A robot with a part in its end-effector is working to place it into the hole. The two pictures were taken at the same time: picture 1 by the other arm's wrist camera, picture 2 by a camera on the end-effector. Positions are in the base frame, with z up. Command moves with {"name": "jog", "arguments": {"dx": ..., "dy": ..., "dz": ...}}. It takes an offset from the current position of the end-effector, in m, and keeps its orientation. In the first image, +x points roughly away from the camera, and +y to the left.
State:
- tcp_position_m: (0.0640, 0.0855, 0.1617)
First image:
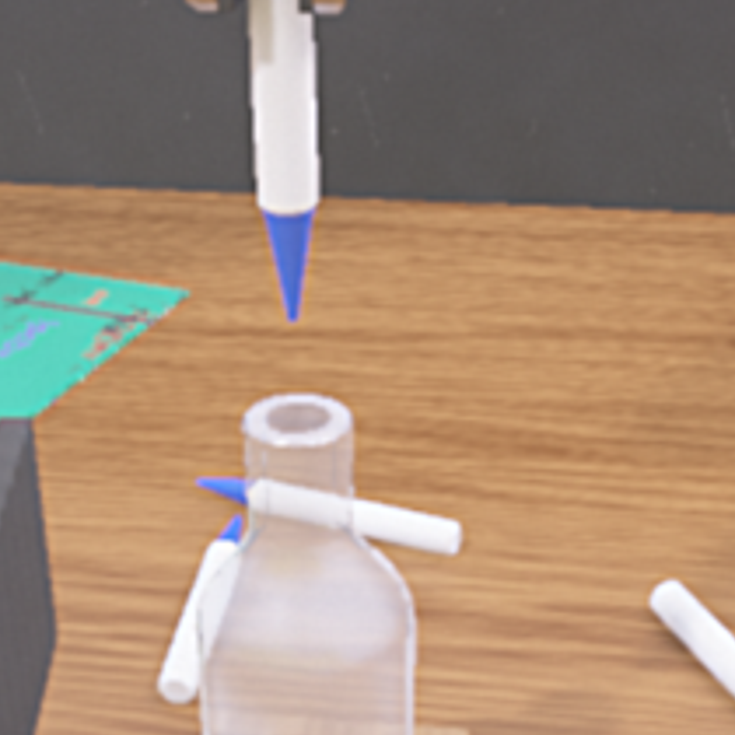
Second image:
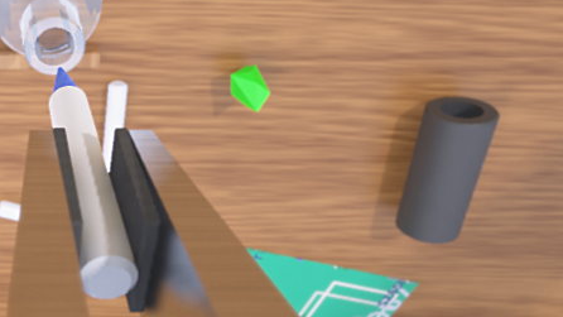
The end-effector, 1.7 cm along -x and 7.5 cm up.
{"name": "jog", "arguments": {"dx": -0.0170, "dy": 0.0000, "dz": 0.0750}}
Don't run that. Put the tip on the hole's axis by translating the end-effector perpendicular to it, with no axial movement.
{"name": "jog", "arguments": {"dx": 0.0007, "dy": -0.0002, "dz": 0.0000}}
